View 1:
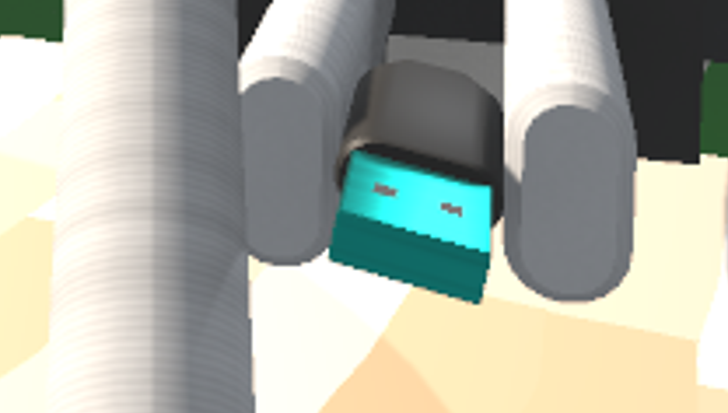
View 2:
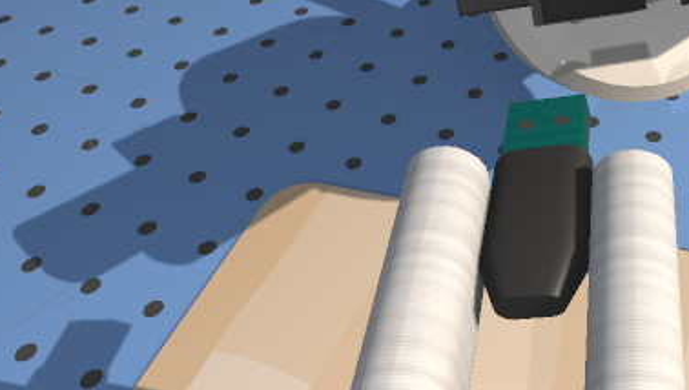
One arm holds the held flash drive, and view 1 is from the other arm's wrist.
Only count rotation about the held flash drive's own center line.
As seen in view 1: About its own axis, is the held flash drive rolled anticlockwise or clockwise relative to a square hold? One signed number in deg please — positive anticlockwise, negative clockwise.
-10
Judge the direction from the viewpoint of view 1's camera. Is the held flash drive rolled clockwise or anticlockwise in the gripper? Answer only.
Clockwise
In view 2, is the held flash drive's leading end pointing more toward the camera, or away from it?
Away
